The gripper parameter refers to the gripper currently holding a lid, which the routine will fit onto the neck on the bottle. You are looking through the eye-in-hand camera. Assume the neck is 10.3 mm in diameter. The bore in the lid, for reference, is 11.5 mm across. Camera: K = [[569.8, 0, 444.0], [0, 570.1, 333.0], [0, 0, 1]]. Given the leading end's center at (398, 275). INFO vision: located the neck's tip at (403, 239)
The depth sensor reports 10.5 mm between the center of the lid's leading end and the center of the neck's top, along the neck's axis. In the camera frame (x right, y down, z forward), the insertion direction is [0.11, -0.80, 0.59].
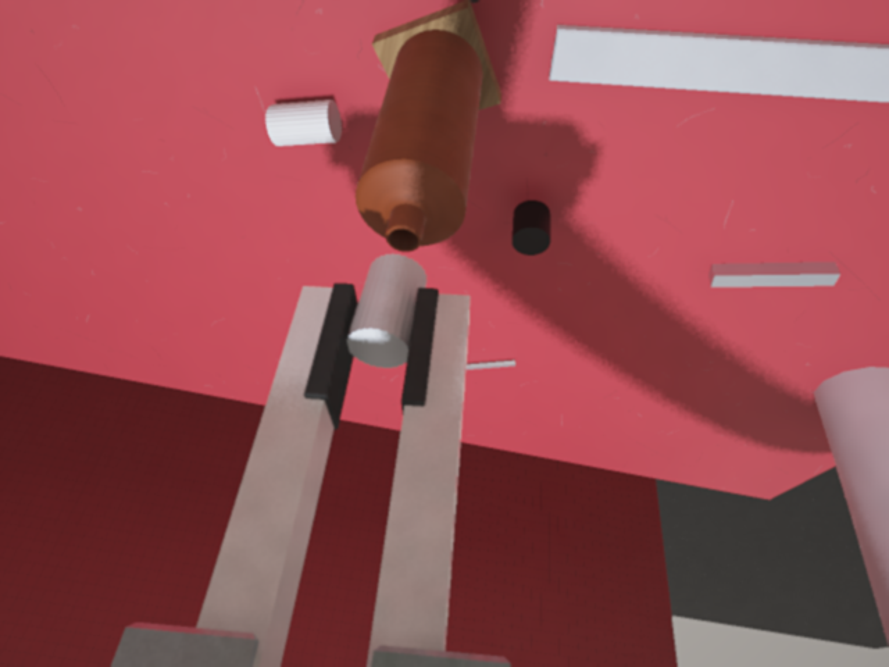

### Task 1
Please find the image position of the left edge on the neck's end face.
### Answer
(385, 235)
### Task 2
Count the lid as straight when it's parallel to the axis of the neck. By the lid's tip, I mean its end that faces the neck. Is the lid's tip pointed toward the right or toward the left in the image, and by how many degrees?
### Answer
Toward the right, 3°
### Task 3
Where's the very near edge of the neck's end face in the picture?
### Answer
(406, 226)
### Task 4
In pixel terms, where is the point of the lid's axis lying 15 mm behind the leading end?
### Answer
(387, 316)
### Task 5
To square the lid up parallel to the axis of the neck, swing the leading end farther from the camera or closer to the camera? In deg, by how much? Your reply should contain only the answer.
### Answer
2° closer
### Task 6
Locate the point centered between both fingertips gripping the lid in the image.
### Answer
(388, 304)
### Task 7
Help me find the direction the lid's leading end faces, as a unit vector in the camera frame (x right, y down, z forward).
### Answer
[0.14, -0.77, 0.62]
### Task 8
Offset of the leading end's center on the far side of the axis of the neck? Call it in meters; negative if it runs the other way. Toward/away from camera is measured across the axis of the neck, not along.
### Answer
0.0032
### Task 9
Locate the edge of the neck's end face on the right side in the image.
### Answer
(421, 243)
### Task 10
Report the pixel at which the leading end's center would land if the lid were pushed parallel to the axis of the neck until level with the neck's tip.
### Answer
(404, 247)
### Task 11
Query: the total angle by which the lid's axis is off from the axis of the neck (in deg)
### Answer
3
